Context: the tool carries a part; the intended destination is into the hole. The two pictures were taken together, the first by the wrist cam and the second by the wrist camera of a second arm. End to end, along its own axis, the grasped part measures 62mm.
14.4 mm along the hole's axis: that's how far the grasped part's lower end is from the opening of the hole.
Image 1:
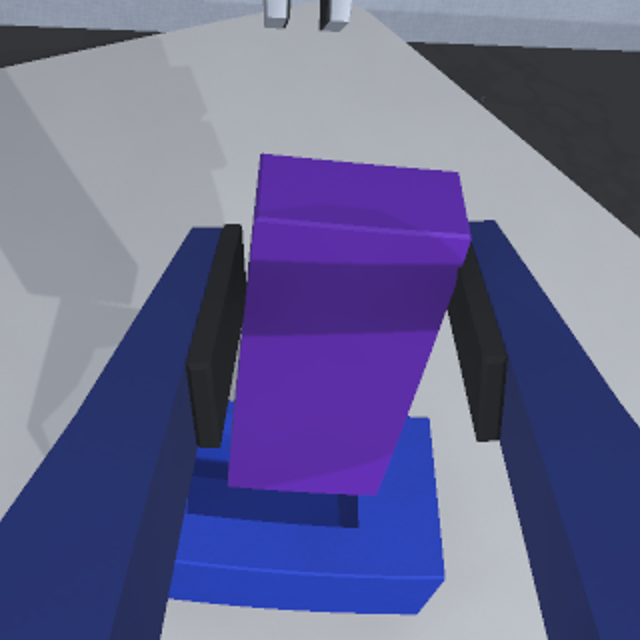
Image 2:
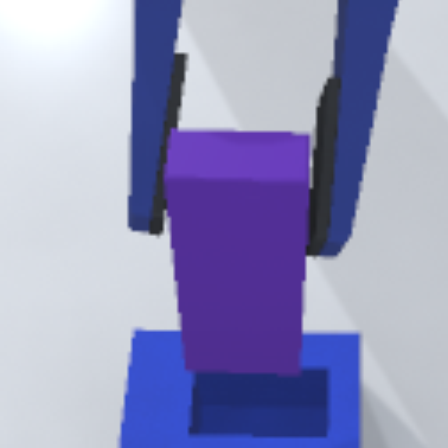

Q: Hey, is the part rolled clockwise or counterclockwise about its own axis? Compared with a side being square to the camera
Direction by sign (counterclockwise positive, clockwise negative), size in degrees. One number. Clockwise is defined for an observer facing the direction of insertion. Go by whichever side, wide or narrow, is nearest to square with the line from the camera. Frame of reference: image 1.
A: 11
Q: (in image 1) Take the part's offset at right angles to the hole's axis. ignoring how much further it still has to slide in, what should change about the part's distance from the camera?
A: make it farther
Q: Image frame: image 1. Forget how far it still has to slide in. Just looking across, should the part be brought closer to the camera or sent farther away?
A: farther away
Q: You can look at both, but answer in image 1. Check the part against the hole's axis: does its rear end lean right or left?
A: Left
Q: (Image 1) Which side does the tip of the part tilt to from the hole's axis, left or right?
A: Right
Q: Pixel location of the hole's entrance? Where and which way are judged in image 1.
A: (274, 480)
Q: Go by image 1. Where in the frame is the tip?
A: (302, 463)
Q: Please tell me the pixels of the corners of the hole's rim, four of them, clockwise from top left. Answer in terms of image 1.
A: (195, 430), (355, 446), (358, 528), (186, 513)
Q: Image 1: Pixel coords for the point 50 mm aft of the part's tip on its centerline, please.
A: (347, 264)
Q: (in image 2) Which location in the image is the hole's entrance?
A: (259, 401)
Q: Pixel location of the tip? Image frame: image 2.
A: (244, 350)
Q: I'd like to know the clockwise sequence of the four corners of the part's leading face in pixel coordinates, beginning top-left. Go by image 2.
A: (189, 326), (301, 330), (299, 375), (185, 371)
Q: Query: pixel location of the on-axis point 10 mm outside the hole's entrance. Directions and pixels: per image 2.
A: (257, 378)
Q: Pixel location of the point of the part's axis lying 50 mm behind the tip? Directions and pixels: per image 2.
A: (239, 199)
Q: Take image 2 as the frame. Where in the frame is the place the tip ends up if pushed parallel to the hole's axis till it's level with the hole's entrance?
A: (247, 384)
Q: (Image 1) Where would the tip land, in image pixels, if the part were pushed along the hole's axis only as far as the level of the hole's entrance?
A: (290, 500)
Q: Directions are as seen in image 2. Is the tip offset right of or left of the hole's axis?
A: Left
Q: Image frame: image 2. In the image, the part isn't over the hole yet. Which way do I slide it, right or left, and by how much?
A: Right, 2.3 mm
